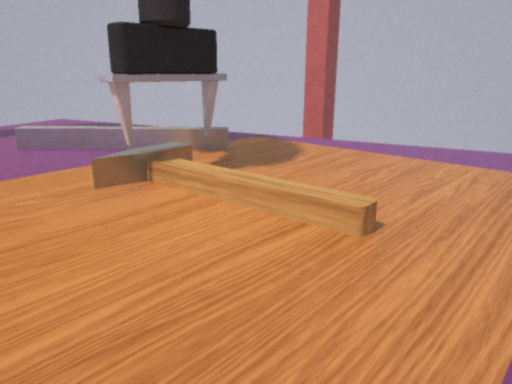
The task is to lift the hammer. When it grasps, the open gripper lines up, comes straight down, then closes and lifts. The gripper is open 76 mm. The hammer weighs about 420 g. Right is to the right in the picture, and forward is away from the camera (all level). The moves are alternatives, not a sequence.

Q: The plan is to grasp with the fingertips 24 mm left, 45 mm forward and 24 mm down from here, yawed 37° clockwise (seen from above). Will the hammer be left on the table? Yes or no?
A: Yes

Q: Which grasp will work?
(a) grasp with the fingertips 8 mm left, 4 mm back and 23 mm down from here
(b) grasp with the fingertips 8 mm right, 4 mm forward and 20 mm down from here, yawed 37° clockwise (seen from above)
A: (a)

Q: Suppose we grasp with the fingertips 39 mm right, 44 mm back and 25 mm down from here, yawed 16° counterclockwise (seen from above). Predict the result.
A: It swings in the fingers, since they grip too far from its center of mass.

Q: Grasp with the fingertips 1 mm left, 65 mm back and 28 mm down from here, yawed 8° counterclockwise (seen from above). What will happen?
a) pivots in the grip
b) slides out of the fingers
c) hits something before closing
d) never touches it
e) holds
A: c

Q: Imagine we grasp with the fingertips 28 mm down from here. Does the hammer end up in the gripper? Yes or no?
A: Yes

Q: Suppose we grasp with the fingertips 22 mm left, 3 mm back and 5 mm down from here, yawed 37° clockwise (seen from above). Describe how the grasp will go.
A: The fingers miss it, and close on air.
